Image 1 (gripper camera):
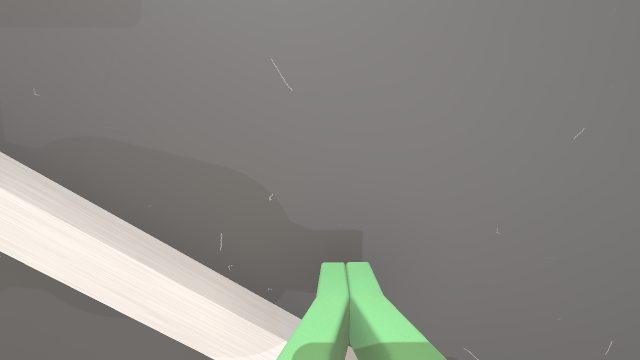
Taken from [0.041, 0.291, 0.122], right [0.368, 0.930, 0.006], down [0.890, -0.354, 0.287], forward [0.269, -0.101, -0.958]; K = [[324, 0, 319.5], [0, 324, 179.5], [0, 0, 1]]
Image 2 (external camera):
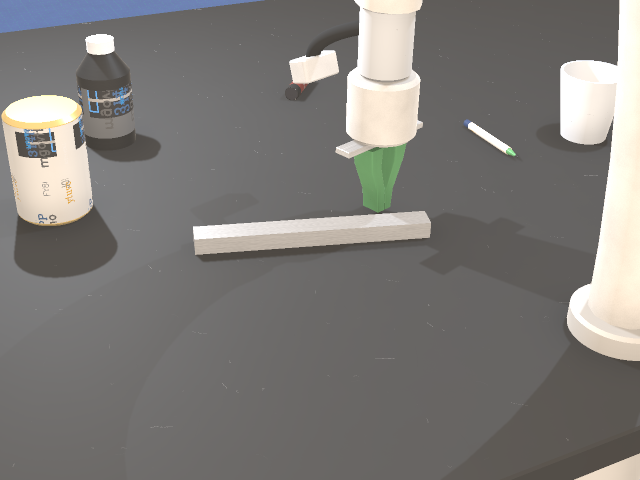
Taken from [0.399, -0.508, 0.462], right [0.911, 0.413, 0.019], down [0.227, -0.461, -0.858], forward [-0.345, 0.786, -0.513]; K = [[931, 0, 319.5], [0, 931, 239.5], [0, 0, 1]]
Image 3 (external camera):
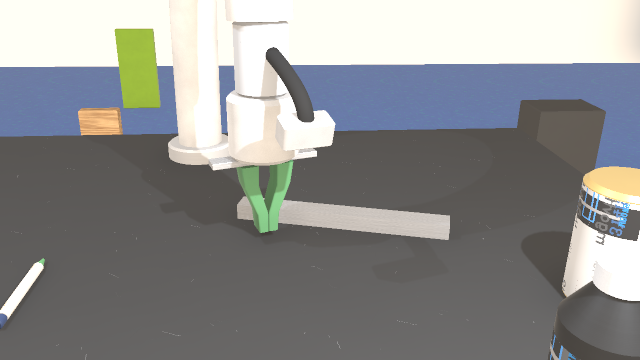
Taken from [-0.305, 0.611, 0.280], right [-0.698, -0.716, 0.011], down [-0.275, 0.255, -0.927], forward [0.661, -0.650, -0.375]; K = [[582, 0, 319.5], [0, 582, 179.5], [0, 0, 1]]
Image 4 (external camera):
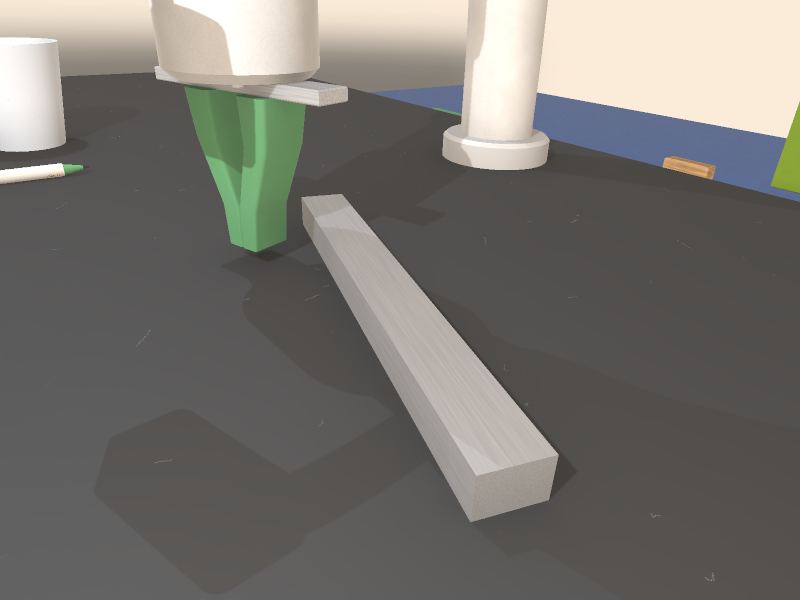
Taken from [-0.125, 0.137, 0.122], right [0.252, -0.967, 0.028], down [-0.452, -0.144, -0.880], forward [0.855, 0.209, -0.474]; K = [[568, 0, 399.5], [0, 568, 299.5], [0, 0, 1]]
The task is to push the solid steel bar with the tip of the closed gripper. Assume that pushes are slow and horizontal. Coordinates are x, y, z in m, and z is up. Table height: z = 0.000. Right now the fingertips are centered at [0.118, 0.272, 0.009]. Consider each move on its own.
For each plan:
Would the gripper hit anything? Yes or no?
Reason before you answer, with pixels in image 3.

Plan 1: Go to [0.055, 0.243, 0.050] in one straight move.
Path of the gripper's tip: [265, 227] to [330, 201]
Height above the table: 0.009 m to 0.050 m
Nothing is in the way.
Answer: No

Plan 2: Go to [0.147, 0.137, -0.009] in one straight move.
Path of the gripper's tip: [265, 227] to [336, 199]
Height above the table: 0.009 m to -0.009 m
After 0.018 m, a finger hits the solid steel bar at [281, 209].
Answer: Yes

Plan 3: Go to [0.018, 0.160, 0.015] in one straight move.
Path of the gripper's tip: [265, 227] to [410, 220]
Height above the table: 0.009 m to 0.015 m
After 0.067 m, a finger hits the solid steel bar at [334, 214].
Answer: Yes
